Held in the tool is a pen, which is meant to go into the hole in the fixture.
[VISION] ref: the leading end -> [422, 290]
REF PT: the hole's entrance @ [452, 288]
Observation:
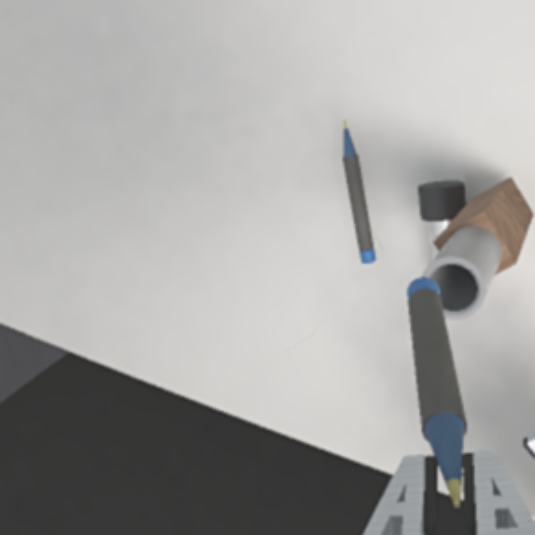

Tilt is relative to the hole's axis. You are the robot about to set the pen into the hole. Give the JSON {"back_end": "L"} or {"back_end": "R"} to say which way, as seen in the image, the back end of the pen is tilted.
{"back_end": "R"}
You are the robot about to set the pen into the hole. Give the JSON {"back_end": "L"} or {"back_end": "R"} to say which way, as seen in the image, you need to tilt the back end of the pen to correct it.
{"back_end": "L"}
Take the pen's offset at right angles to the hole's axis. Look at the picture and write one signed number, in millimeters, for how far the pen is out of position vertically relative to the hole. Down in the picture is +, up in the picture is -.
-9.3 mm
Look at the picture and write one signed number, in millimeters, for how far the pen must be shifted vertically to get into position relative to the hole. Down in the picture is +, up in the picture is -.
+9.3 mm
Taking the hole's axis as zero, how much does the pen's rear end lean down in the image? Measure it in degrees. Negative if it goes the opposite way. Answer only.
7
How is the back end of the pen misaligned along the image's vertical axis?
Tilted down
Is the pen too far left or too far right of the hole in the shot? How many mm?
Left, 2.5 mm
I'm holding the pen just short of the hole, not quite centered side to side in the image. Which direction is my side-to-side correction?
Rightward.
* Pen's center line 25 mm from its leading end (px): [429, 332]
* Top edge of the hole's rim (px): [451, 264]
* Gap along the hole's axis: 30.0 mm
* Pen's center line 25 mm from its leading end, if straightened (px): [399, 321]
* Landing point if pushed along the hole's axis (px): [443, 261]
